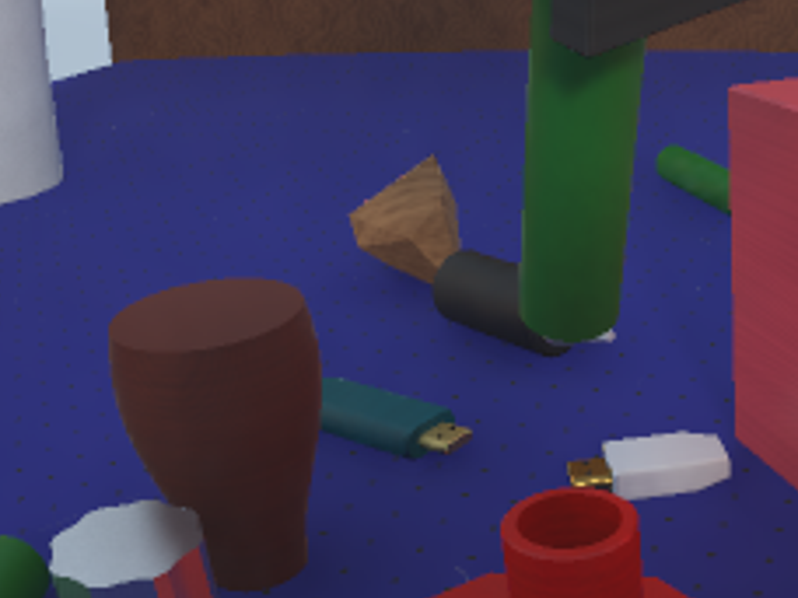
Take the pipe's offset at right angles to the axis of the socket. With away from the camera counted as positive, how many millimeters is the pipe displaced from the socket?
10 mm
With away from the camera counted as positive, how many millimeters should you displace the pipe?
-10 mm
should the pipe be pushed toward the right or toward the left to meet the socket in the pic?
toward the left
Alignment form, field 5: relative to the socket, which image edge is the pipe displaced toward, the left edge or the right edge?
Right edge
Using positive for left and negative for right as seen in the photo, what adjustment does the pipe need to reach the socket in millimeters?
+2 mm
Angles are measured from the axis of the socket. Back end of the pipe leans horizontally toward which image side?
Right
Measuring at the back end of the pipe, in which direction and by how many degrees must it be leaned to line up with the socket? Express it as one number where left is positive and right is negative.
+6°
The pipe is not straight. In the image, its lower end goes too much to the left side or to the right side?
left
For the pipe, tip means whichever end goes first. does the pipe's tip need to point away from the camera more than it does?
no
